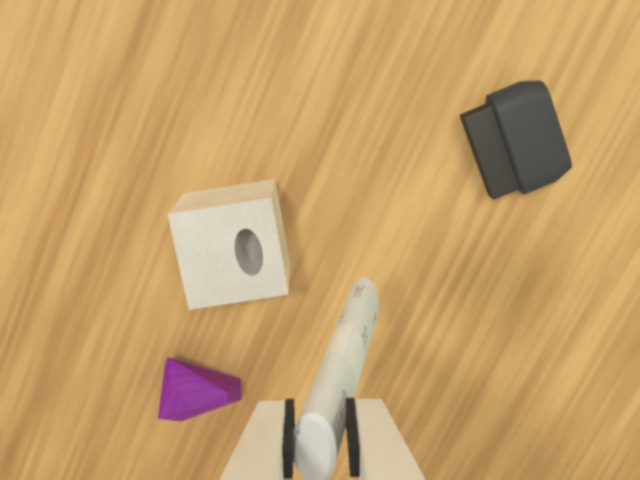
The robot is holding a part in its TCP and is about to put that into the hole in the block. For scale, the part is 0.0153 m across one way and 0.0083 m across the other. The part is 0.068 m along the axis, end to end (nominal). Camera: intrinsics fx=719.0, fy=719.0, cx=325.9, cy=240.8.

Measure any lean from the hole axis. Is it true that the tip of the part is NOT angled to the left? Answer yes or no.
yes

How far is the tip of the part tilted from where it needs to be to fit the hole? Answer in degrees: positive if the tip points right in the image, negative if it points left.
+12°

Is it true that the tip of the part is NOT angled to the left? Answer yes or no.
yes

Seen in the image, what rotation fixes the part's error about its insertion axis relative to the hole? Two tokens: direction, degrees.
anticlockwise 8

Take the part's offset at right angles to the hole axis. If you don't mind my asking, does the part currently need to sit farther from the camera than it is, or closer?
closer

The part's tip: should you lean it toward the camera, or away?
away

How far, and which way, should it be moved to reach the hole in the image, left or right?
33.2 mm left

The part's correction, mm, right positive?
-33.2 mm
